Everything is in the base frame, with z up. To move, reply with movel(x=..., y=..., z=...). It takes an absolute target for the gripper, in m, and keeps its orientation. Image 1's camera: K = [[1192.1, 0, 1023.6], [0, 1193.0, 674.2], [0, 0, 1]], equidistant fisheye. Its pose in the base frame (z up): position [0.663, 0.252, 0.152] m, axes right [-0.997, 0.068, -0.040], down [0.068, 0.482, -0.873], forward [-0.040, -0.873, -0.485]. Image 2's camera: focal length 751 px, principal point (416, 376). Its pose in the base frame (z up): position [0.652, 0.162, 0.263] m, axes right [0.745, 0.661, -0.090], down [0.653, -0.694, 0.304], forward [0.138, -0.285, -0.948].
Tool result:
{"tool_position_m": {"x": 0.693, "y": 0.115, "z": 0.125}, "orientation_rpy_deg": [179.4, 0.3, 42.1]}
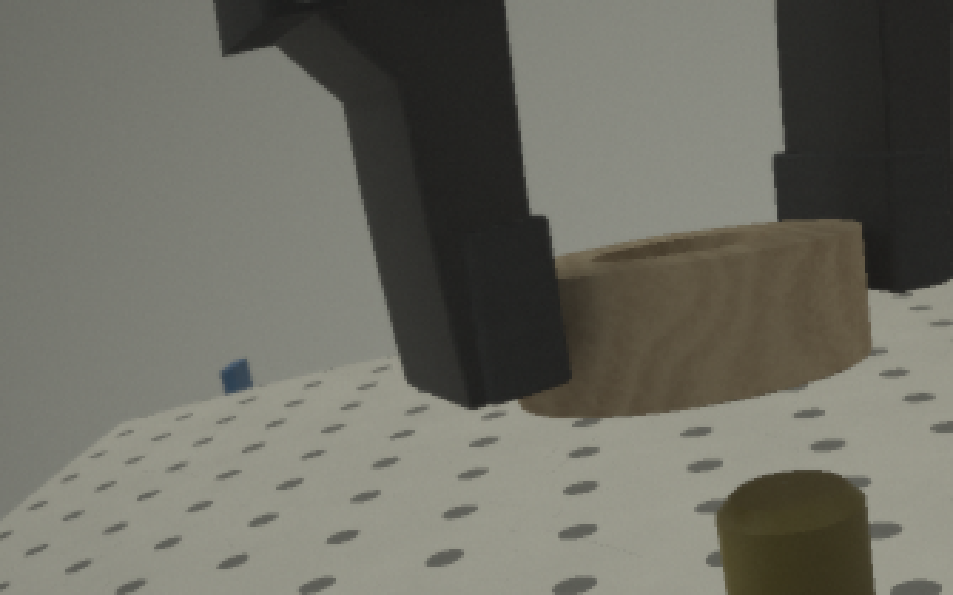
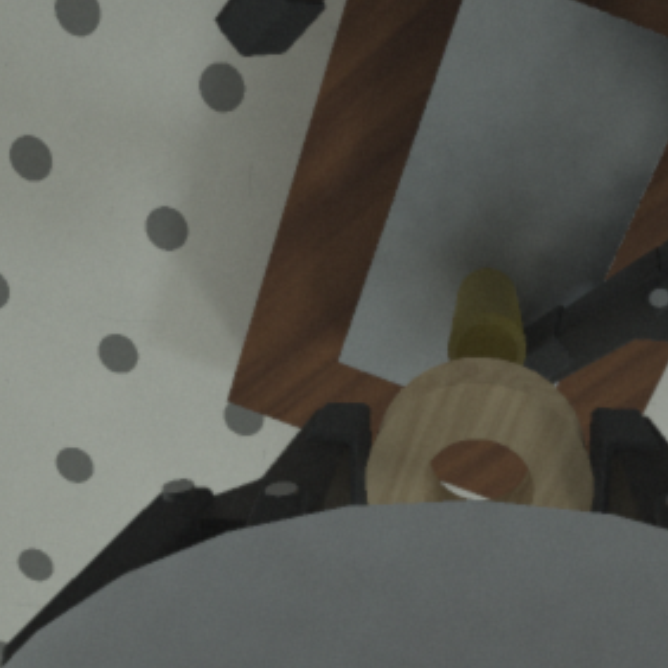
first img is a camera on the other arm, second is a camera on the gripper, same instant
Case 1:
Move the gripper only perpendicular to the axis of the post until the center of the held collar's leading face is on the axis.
movel(x=0.681, y=0.130, z=0.125)
